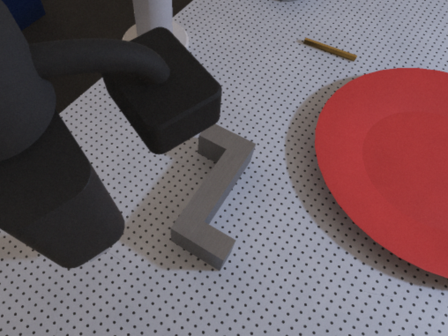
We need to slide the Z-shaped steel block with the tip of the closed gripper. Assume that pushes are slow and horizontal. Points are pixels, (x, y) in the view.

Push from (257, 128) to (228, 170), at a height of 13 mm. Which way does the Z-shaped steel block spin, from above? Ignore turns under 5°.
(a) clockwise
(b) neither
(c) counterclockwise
b
